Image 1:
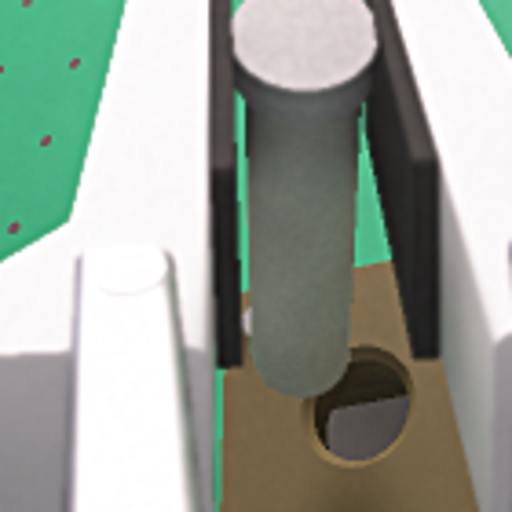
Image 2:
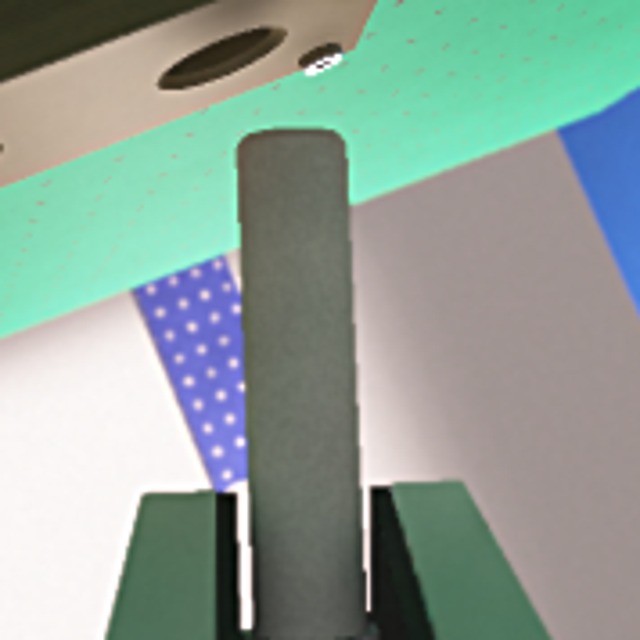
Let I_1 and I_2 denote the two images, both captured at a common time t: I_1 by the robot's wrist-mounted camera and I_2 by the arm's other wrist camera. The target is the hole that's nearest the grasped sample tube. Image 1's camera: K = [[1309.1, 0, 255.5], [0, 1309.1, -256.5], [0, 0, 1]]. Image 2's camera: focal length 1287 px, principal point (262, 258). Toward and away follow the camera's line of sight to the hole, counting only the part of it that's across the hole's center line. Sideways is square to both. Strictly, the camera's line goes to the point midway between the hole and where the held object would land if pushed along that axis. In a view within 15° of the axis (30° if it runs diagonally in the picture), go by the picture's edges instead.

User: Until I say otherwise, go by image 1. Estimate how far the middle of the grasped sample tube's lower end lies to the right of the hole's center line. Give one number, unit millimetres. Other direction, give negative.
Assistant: -2.4
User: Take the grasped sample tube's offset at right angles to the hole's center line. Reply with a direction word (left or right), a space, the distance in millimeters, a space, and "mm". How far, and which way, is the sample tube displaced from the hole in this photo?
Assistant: left 2.4 mm
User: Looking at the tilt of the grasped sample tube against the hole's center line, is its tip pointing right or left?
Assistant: Left
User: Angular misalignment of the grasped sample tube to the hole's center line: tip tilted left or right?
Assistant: Left
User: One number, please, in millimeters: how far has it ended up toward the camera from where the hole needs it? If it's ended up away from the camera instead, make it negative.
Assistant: -3.5 mm
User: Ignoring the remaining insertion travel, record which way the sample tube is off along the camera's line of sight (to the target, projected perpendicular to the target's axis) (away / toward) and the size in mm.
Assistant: Away, 3.5 mm
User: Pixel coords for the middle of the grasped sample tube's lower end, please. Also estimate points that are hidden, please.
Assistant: (300, 354)
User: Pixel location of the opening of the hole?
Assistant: (357, 404)
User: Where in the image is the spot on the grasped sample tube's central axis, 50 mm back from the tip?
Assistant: (303, 77)
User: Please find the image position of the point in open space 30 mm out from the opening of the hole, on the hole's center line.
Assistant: (271, 273)
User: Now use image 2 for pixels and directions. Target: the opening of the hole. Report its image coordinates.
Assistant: (222, 59)
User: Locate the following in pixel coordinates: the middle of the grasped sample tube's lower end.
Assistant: (291, 137)
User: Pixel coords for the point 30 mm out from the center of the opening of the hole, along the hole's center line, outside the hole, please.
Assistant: (332, 319)
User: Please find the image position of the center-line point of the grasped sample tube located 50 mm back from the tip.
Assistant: (309, 616)
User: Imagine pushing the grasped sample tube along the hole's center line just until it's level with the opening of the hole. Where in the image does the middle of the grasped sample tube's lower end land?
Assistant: (254, 51)
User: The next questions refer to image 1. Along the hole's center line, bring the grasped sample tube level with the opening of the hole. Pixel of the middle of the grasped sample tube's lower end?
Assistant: (328, 395)
